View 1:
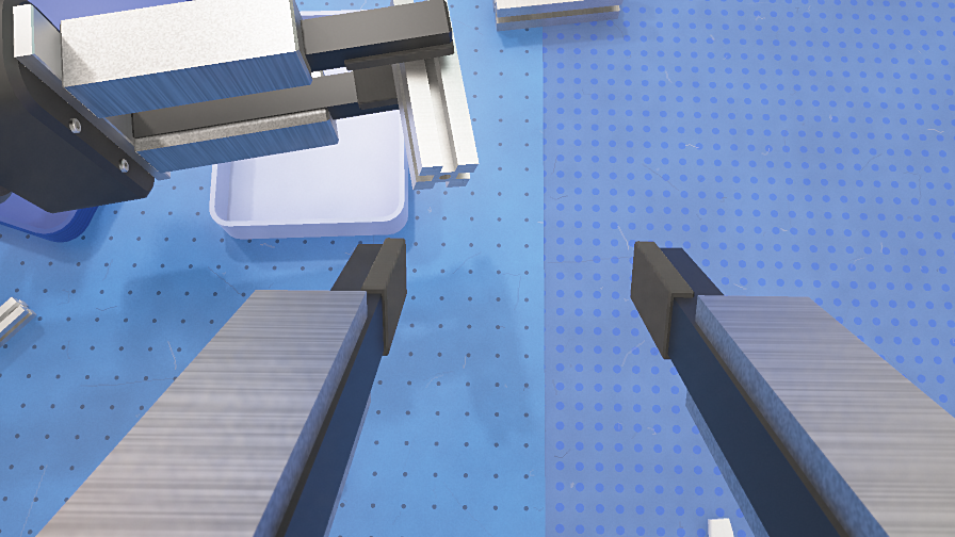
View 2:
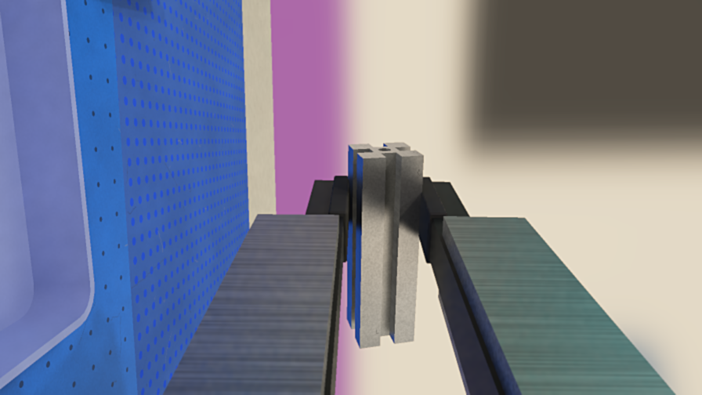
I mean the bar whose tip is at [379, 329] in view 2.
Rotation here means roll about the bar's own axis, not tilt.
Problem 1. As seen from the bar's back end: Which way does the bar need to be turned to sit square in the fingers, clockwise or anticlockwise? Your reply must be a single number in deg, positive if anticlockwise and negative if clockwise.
-14

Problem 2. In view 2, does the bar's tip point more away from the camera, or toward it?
Away
